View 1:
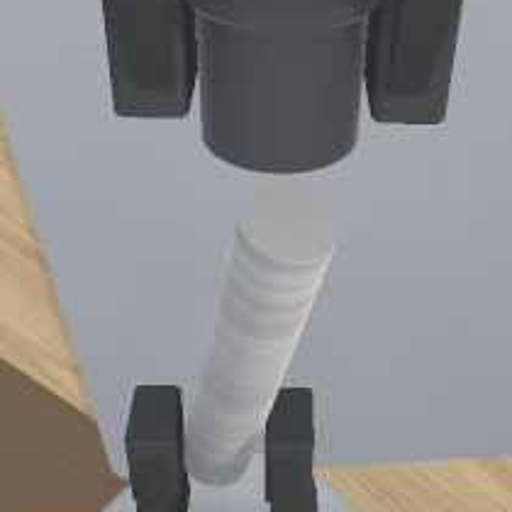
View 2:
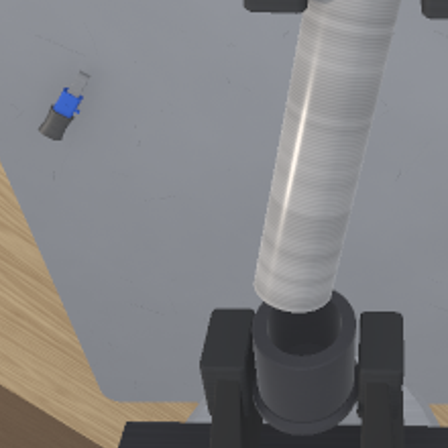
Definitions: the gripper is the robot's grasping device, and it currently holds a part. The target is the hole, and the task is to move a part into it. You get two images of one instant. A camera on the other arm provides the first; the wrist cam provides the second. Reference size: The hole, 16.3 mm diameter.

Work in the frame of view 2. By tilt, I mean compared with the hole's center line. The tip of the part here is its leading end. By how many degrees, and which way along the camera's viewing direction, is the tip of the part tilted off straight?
13° toward the camera
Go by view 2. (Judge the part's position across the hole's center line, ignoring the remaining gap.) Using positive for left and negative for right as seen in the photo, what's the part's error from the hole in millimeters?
+2.0 mm
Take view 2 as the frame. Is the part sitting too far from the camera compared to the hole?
No
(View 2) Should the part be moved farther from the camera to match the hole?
Yes
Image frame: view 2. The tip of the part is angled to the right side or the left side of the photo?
It is angled to the left side.
